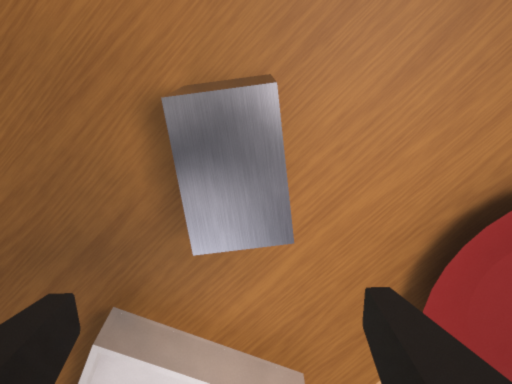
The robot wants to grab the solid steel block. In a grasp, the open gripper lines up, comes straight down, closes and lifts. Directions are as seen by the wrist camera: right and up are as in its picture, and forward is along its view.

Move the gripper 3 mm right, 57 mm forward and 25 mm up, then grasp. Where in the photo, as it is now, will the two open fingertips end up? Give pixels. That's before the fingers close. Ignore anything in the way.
(144, 210) and (333, 206)

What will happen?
The fingers miss it, and close on air.

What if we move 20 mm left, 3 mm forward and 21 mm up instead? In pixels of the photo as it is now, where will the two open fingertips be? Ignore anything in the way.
(9, 234) and (288, 228)

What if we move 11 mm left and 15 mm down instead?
(35, 366) and (321, 361)

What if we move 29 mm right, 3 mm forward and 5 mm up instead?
(187, 289) and (466, 283)

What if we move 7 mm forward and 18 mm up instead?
(88, 241) and (357, 236)
